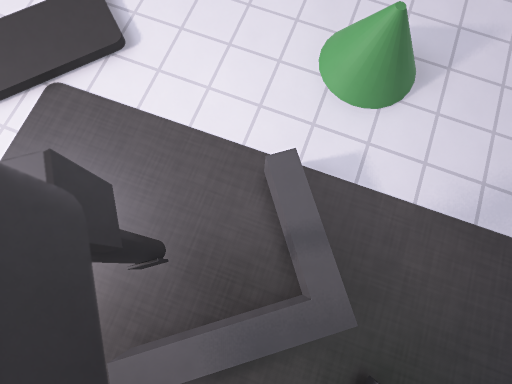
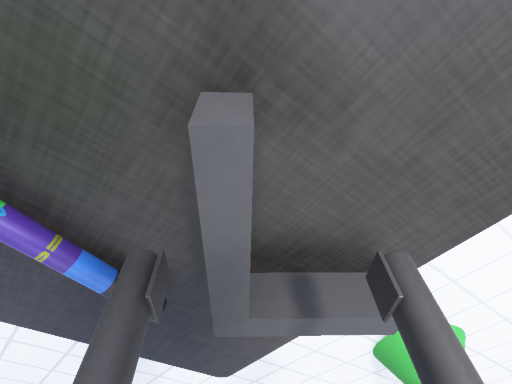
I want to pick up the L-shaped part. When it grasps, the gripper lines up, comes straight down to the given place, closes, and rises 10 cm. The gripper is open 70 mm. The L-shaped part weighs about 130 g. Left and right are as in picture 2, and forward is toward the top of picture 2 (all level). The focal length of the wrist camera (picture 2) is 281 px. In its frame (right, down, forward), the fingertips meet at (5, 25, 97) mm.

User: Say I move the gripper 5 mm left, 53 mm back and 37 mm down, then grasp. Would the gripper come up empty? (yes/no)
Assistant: no

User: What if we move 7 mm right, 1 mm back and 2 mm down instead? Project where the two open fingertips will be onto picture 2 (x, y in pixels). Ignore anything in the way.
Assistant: (191, 259) and (388, 260)

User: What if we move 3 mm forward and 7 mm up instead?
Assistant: (161, 275) and (380, 275)
